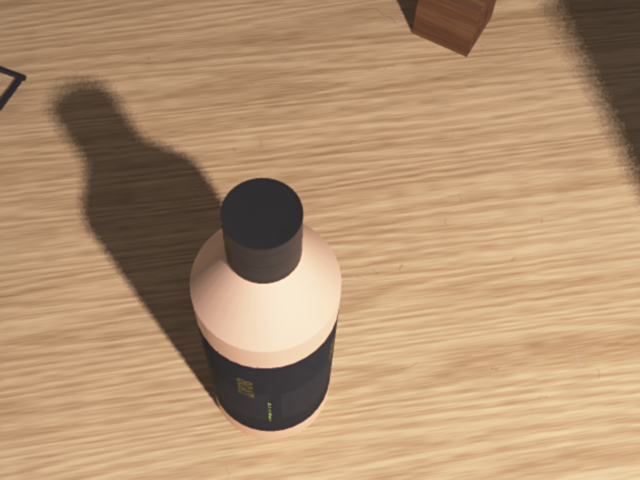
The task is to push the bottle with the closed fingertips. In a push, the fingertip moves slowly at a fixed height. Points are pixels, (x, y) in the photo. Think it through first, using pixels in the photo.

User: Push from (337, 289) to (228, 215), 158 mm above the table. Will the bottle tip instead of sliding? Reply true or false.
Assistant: Center of mass: (268, 329)
The push is 158 mm up, and the edge of the base is 30 mm past the center of mass.
Tipping takes table friction over about 0.2, and most tables have more.
Answer: true
